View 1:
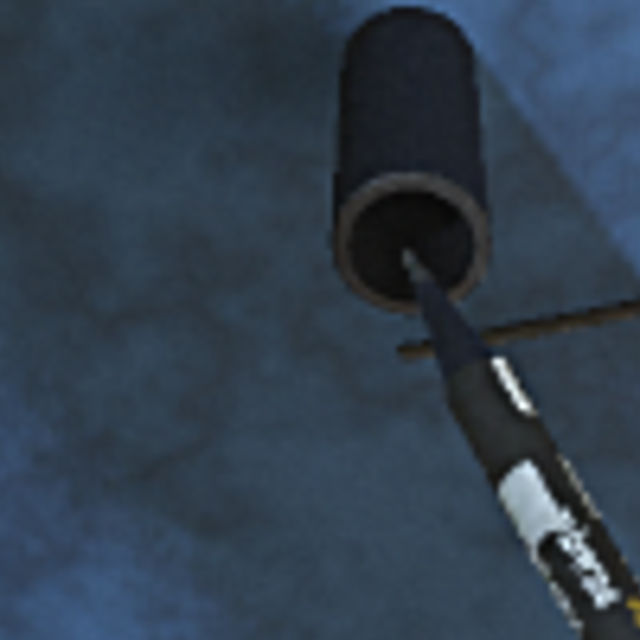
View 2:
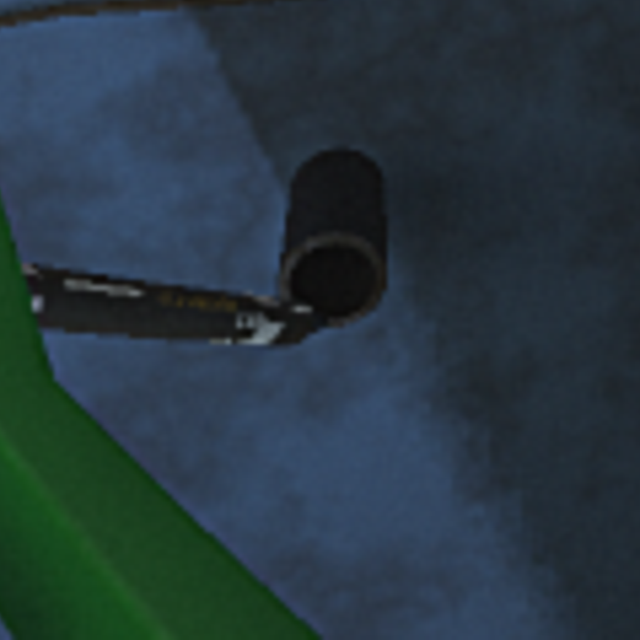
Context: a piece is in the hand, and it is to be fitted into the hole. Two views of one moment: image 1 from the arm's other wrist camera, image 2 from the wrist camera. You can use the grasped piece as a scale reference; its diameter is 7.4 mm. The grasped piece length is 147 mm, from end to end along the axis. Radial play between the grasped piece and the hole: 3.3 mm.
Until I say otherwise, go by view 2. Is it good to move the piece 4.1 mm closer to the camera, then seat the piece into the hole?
No. Tilt the piece's tail end 19.0 degrees right and 24.8 degrees farther from the camera, pivoting on its leading end. Then make that move, and slide it straight in.
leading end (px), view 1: [406, 253]
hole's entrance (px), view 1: [411, 247]
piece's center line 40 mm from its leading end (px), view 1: [578, 559]
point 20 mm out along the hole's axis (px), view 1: [413, 343]
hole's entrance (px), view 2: [332, 282]
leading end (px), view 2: [328, 325]
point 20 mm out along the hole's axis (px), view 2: [329, 328]
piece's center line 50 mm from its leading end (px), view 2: [204, 315]
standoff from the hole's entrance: 8.9 mm
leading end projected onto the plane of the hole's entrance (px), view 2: [330, 304]
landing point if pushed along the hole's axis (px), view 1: [406, 213]
